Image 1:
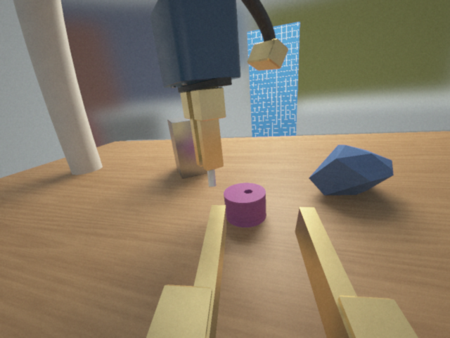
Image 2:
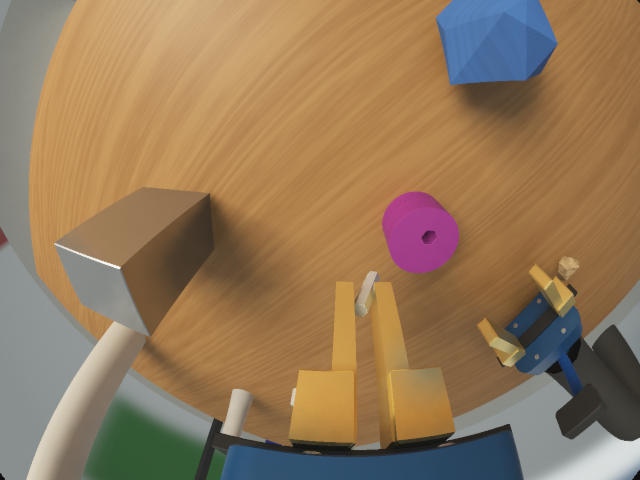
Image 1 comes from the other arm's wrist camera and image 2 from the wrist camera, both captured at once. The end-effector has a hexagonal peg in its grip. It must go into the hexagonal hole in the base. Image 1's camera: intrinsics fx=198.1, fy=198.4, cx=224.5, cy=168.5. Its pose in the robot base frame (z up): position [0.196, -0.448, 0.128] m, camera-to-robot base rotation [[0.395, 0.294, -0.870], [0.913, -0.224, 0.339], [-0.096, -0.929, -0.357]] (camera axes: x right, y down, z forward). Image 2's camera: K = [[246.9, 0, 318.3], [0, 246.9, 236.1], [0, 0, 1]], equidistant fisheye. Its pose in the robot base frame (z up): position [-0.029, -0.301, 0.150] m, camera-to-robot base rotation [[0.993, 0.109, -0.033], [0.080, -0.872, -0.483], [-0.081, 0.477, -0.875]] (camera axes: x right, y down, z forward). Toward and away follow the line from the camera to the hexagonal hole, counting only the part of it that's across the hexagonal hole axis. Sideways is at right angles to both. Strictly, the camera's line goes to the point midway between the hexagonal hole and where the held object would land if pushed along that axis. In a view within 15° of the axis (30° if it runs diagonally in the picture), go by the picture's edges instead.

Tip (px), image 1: (212, 186)
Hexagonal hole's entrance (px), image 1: (248, 191)
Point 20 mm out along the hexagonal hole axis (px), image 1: (247, 174)
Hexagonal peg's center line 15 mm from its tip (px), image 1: (211, 173)
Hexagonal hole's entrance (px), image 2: (429, 237)
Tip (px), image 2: (373, 276)
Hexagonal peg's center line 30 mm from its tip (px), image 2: (362, 302)
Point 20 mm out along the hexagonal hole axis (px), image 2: (440, 256)
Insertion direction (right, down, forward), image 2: [0.08, -0.48, 0.87]
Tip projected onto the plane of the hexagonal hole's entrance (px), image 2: (372, 274)
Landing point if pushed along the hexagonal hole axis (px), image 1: (212, 188)

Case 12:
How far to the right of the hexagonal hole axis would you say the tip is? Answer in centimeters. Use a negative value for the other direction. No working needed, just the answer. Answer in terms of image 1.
-3.82

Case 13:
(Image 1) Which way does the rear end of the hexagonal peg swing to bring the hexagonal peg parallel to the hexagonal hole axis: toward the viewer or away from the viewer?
Toward

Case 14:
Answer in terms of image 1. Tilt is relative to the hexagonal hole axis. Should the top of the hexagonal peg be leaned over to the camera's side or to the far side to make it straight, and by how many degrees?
To the camera's side, 20 degrees.

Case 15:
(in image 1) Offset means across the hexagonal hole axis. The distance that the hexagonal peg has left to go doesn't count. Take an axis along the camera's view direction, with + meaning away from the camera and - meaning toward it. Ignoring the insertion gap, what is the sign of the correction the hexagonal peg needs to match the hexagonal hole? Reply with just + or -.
-

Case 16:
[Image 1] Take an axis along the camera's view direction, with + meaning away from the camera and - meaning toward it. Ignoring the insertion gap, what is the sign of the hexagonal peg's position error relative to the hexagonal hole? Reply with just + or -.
+

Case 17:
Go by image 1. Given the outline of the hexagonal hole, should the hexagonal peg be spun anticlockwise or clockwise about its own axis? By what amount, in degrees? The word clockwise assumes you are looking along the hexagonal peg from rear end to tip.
0°
